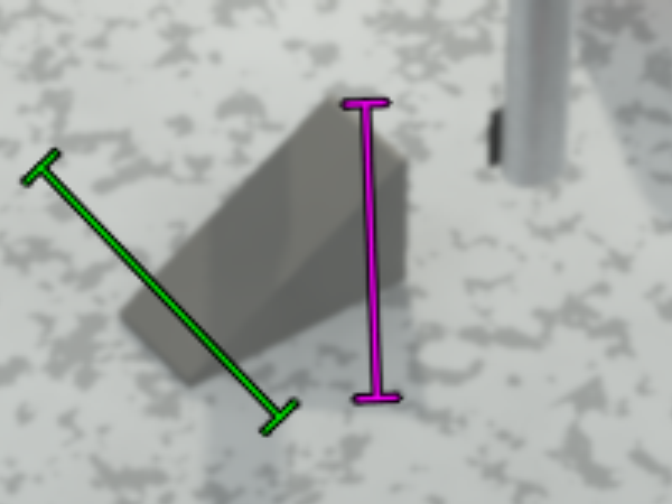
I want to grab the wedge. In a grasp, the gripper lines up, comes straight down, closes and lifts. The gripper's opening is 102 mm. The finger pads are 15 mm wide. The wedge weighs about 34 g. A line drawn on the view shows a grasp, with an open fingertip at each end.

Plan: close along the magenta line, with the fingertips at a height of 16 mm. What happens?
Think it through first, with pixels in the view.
Open fingertips: (365, 103) and (377, 398)
Way in: clear.
The fingers overlap it by 21 mm from their tips.
They meet a corner or a slope.
That's too steep for friction to hold.
Answer: It slips out as the fingers close.
